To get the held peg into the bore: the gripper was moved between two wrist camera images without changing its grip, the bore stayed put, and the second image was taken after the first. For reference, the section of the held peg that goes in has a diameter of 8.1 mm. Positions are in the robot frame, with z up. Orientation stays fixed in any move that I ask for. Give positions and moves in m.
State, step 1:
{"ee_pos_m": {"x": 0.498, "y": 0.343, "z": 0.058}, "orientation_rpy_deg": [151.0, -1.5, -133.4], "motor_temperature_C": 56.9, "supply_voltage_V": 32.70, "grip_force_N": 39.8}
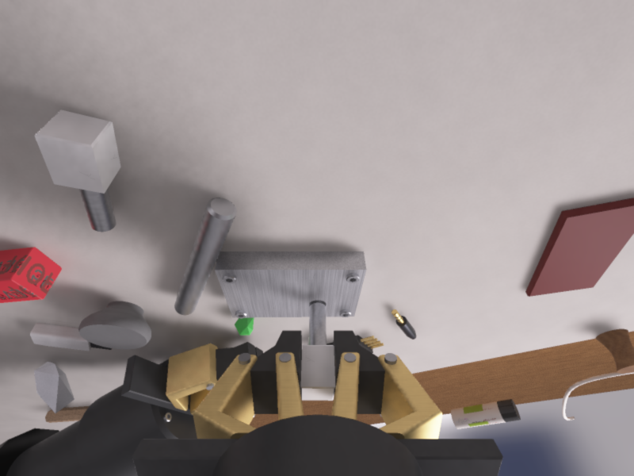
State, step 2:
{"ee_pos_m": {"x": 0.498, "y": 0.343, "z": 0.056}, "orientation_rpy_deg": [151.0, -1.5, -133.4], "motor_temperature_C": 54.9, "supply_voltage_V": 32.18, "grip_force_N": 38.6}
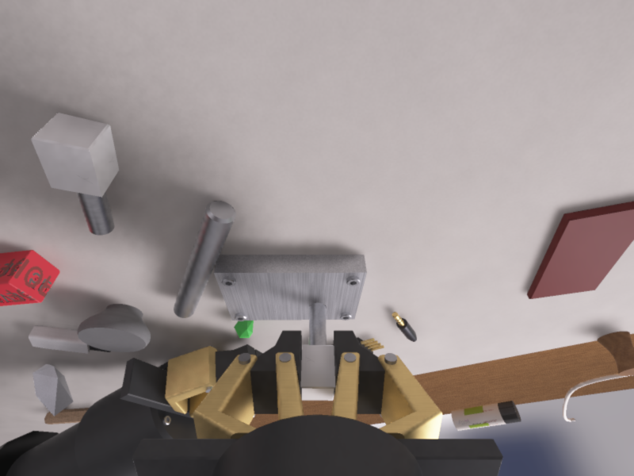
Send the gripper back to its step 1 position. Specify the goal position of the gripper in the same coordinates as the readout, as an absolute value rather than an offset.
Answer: {"x": 0.498, "y": 0.343, "z": 0.058}
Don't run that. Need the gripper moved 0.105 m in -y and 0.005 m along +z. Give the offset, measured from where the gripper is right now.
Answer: {"x": 0.000, "y": -0.105, "z": 0.005}
